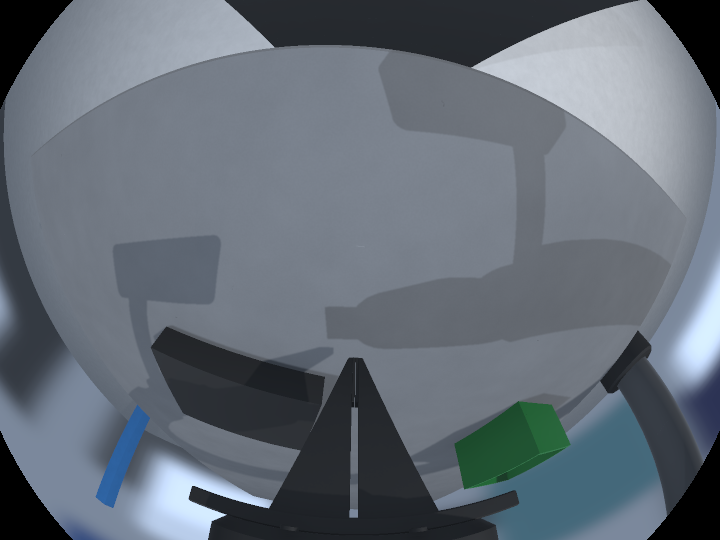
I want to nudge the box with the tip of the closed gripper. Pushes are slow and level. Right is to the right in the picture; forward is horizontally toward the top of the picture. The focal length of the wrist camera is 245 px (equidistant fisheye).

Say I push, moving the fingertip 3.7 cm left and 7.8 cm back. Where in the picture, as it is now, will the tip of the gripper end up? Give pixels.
(305, 425)

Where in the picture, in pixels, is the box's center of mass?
(238, 402)

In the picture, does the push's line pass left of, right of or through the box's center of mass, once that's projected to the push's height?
Right of it

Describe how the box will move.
It slides, and turns clockwise by about 30° (seen from above).

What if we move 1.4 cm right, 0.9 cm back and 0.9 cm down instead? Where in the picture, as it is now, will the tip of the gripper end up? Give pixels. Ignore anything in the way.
(382, 357)

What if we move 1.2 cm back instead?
(355, 375)

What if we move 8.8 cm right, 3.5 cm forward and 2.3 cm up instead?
(568, 325)

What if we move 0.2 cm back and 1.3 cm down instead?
(355, 344)

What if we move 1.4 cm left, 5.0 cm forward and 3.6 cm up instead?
(289, 340)
